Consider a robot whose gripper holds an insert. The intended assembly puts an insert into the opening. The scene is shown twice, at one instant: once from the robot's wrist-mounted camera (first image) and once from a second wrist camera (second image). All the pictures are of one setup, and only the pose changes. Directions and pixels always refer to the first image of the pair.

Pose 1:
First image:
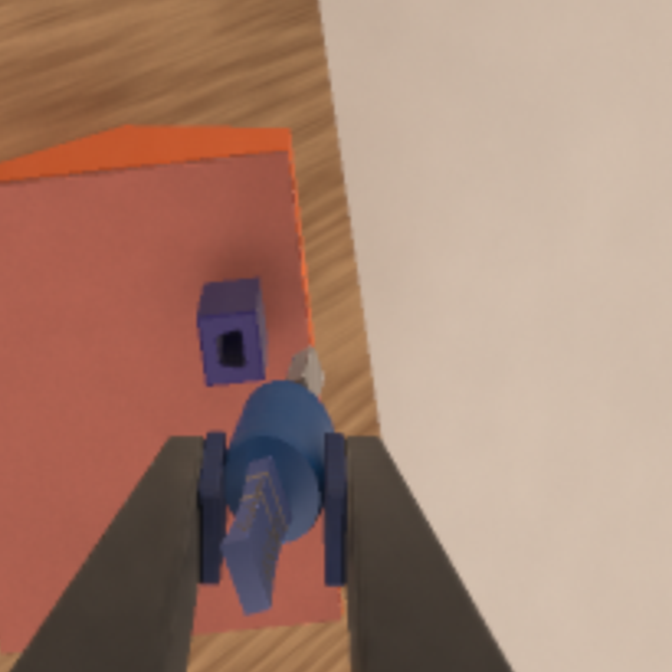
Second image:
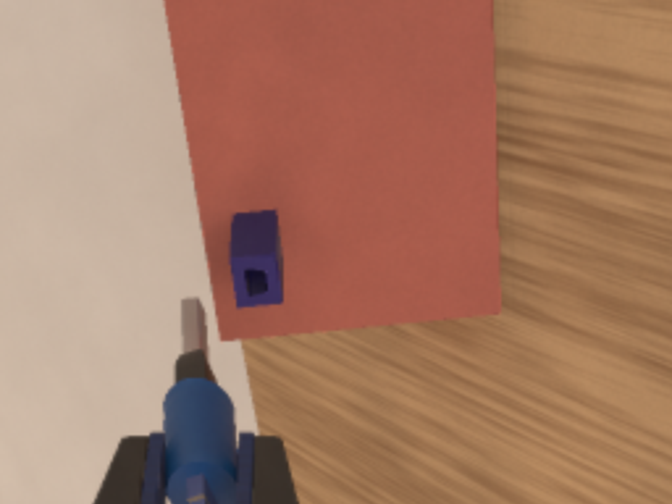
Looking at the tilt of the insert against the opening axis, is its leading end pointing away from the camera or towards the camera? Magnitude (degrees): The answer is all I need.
2° away
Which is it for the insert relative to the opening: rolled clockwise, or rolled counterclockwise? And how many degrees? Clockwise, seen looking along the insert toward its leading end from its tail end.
12° counterclockwise
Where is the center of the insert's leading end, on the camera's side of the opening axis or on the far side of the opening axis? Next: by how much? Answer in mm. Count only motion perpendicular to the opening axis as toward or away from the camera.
1.0 mm to the camera's side
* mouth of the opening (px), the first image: (230, 349)
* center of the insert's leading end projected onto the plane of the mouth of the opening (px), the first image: (307, 347)

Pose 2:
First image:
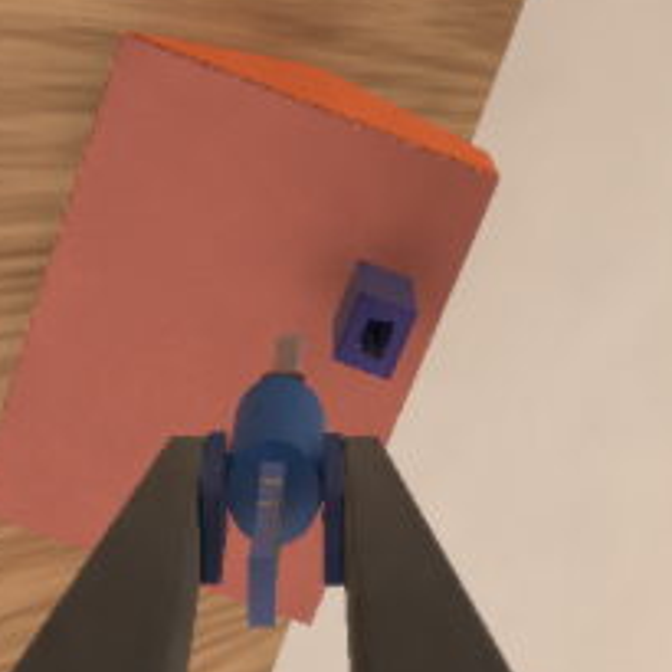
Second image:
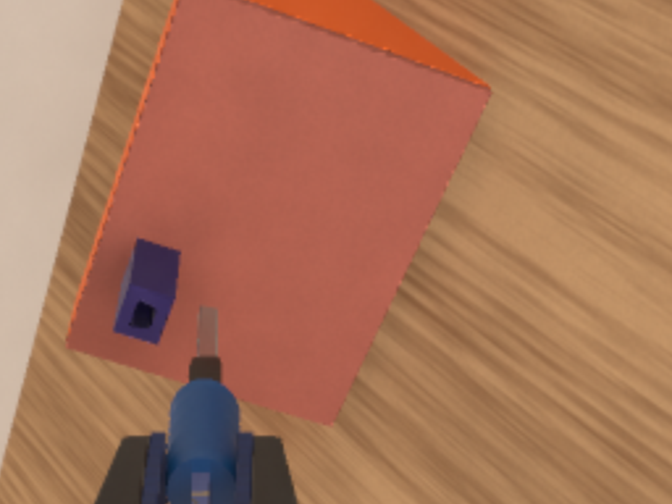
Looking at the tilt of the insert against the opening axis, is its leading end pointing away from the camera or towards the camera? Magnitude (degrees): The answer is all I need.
0°
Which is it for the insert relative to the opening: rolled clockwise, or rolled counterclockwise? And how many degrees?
20° counterclockwise
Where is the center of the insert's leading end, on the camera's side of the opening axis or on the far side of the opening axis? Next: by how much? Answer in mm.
0.8 mm to the far side
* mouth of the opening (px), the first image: (375, 337)
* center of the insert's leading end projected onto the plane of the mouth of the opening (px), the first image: (289, 345)

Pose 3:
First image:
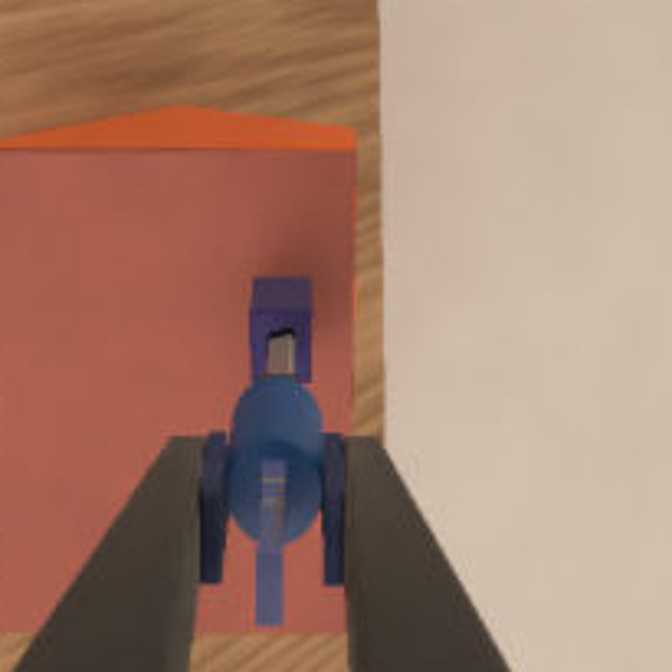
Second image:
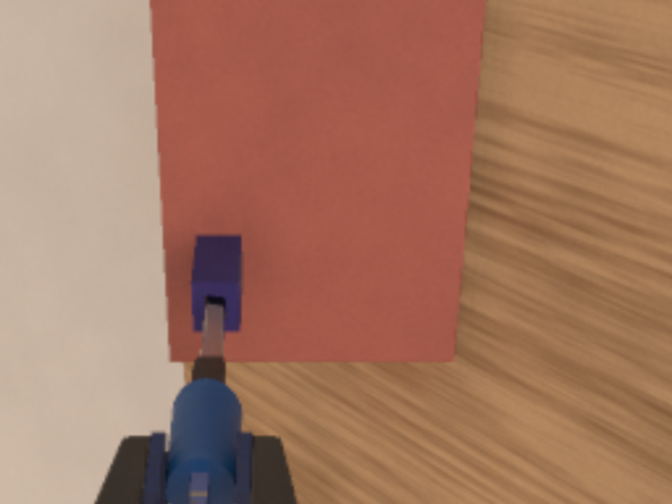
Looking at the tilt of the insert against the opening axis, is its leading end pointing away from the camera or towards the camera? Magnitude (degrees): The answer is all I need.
0°
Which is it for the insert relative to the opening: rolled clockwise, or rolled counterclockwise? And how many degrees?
0°
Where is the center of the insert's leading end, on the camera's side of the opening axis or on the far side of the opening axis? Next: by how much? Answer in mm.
0.0 mm
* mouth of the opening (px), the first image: (280, 348)
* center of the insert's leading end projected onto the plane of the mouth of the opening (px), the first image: (280, 348)

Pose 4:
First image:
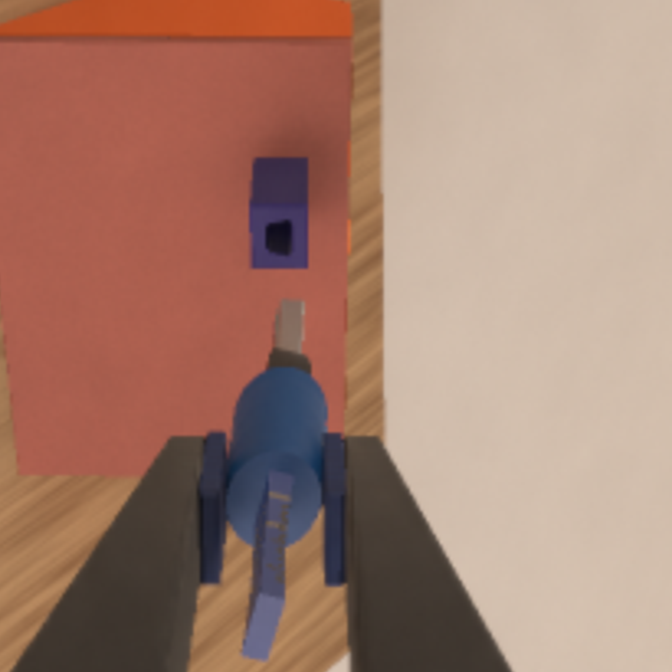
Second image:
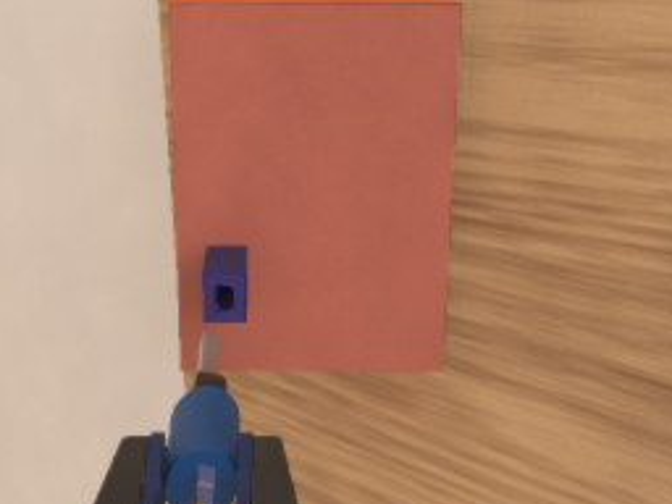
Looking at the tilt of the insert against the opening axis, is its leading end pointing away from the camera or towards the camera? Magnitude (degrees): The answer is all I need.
3° away
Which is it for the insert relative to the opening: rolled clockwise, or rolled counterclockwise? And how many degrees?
14° clockwise
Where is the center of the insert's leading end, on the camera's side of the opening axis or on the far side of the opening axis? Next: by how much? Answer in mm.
0.1 mm to the camera's side
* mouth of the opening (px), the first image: (278, 238)
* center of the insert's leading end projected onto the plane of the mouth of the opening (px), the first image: (291, 237)
